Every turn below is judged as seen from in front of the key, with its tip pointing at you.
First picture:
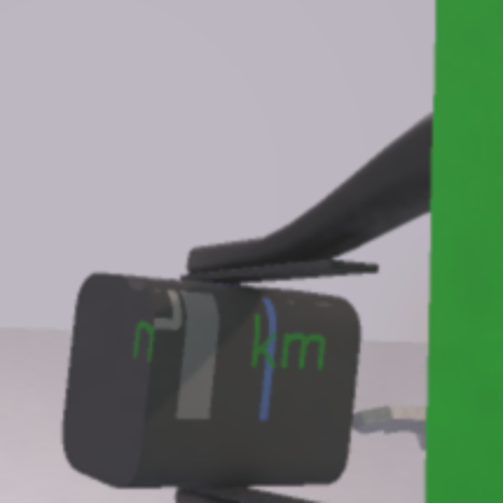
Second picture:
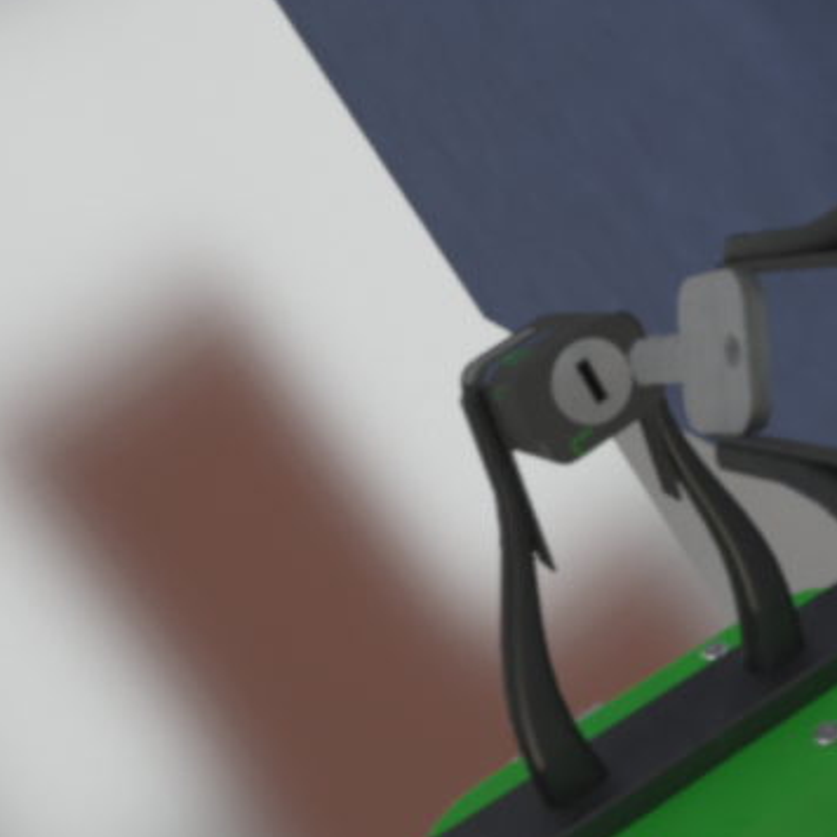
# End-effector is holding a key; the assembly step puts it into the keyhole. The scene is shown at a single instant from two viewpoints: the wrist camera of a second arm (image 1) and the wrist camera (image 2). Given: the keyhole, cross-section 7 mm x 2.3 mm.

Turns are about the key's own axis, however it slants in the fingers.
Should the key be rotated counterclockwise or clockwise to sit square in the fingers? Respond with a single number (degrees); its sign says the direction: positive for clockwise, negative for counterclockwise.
-6
